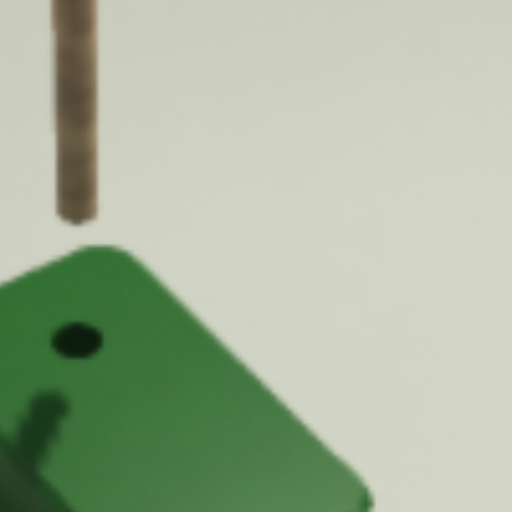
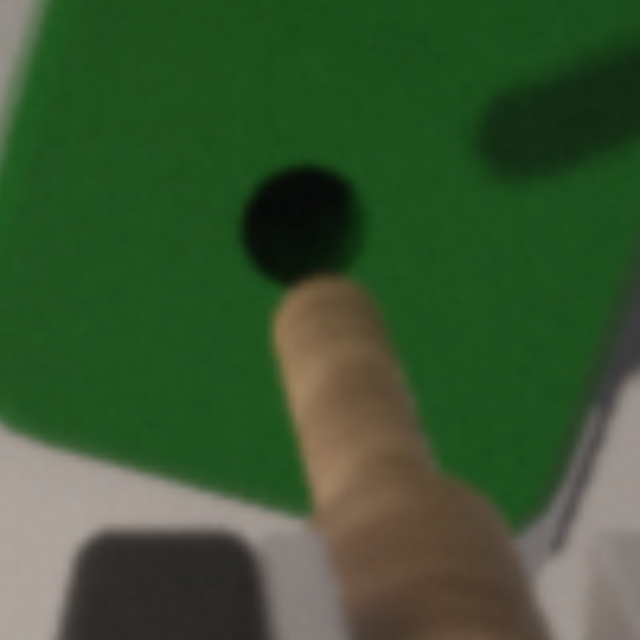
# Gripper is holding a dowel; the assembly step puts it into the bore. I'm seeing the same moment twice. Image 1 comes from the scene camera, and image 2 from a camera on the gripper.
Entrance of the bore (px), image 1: (77, 340)
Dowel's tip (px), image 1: (77, 210)
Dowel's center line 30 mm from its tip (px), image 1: (74, 20)
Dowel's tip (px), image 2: (328, 329)
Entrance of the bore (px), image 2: (304, 227)
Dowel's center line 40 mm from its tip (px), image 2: (407, 591)
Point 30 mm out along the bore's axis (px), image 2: (346, 367)
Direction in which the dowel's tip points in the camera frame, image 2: [-0.01, -0.37, 0.93]
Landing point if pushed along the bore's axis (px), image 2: (298, 227)
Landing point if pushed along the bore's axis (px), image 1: (78, 339)

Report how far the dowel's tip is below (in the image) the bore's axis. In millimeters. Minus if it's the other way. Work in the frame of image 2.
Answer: 0.0

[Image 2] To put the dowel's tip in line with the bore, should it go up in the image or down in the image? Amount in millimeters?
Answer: 0.0 mm

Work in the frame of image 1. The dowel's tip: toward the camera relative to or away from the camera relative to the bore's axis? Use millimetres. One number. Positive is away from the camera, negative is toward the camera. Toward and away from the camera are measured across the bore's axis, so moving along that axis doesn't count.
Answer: 0.2

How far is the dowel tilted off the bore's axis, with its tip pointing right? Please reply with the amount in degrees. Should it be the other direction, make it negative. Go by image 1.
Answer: 1
